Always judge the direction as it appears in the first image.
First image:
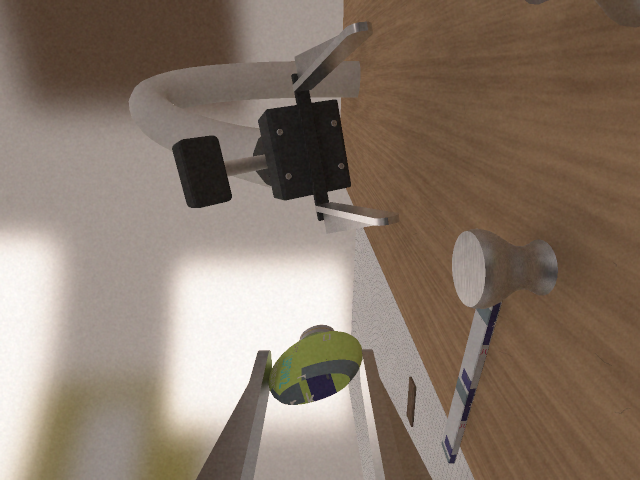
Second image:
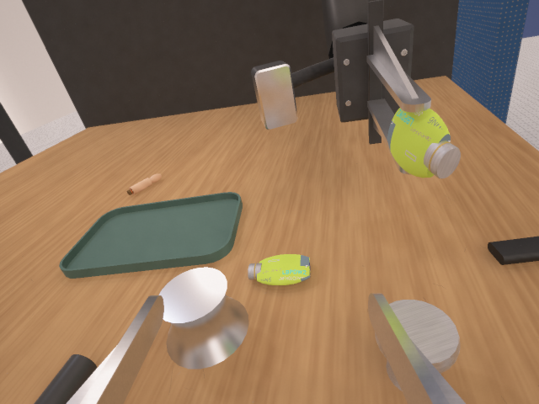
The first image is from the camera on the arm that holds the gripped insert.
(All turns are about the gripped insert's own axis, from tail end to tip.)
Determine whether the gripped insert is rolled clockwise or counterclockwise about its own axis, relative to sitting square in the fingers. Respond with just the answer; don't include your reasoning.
counterclockwise
